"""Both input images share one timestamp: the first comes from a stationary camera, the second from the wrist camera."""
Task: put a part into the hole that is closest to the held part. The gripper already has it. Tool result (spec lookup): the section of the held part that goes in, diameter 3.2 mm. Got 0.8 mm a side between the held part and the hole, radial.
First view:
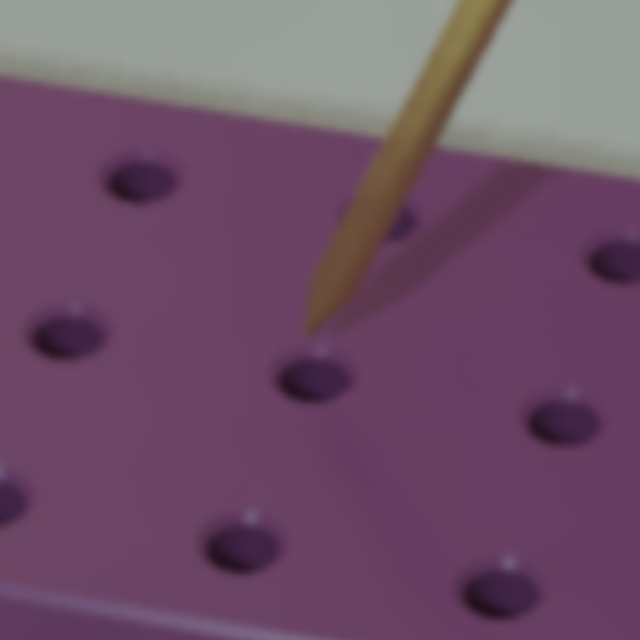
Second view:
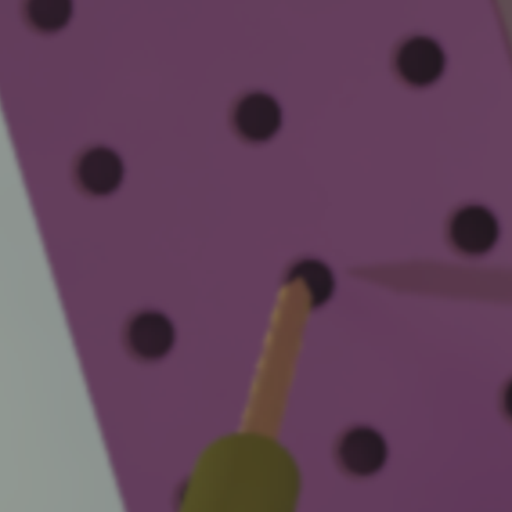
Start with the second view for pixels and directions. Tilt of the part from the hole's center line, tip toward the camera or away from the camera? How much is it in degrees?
away, 6 deg

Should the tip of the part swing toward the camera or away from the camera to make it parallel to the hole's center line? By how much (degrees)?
toward, 6 deg

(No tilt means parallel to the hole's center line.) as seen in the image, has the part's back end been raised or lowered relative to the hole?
it's been lowered.

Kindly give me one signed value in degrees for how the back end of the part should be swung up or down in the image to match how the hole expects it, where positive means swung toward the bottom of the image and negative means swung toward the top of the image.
-21°

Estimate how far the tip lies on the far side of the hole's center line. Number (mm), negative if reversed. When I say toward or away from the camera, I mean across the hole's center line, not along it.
-0.1
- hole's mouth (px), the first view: (313, 373)
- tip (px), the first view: (306, 335)
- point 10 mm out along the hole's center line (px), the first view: (311, 259)
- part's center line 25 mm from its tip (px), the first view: (447, 71)
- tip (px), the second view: (300, 279)
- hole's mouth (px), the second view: (309, 283)
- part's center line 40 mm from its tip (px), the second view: (246, 482)
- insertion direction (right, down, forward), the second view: [0.16, -0.01, 0.99]
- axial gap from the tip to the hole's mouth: 3.1 mm
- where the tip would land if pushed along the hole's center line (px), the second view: (309, 278)
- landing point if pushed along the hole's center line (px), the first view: (307, 370)
